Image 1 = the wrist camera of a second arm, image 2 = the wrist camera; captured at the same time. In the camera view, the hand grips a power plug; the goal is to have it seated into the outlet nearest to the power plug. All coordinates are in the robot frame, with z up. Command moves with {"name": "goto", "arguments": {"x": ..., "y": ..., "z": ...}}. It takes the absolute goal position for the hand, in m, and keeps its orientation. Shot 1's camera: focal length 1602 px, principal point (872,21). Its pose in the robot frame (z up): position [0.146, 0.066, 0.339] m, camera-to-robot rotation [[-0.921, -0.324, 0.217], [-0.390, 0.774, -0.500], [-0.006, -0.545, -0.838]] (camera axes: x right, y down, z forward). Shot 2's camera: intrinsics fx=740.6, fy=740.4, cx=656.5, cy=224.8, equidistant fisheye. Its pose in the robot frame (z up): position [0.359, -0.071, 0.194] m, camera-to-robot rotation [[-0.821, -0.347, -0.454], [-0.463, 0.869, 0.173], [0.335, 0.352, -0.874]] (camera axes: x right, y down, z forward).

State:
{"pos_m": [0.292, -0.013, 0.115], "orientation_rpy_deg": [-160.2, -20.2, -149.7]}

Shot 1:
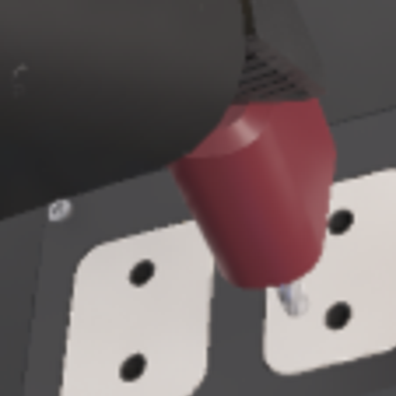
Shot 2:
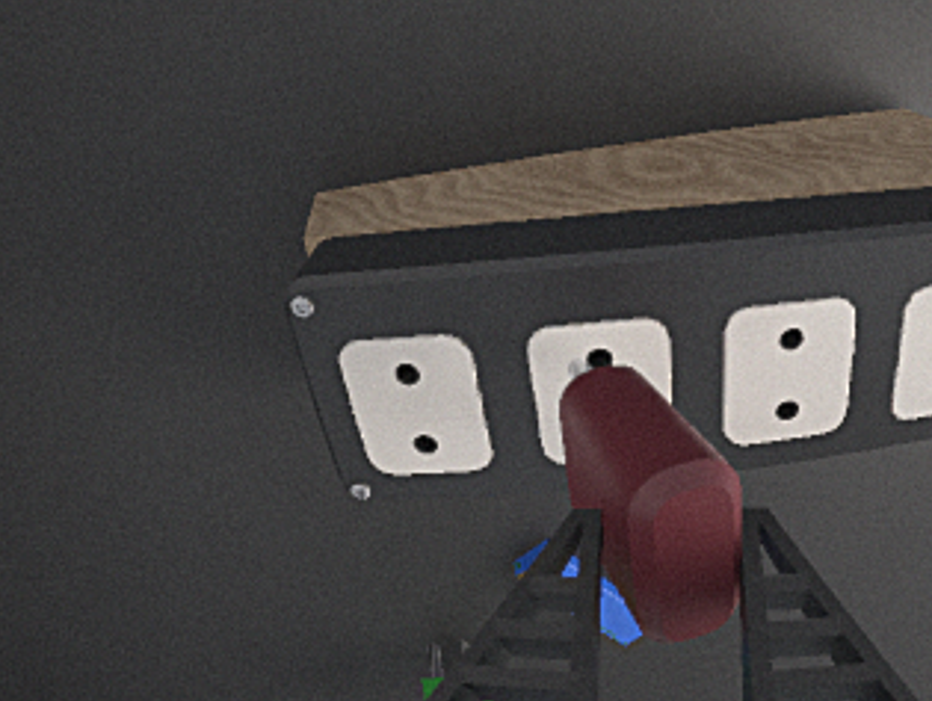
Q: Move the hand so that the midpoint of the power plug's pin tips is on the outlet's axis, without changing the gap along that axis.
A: {"name": "goto", "arguments": {"x": 0.288, "y": -0.015, "z": 0.116}}
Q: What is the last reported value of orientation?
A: [-160.2, -20.2, -149.7]
